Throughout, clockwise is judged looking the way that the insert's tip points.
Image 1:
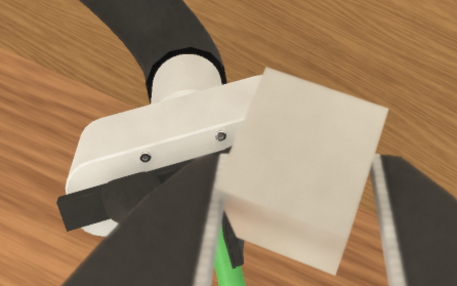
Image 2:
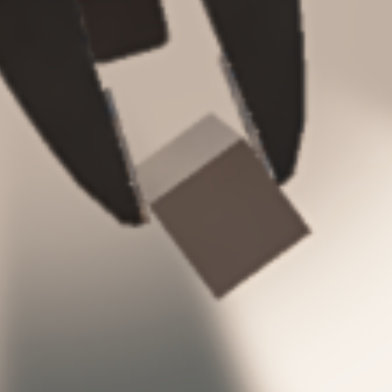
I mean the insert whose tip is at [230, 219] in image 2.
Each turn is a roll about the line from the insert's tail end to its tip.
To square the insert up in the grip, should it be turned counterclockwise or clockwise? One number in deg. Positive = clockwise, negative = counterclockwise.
-20
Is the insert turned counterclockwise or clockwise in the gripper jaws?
clockwise
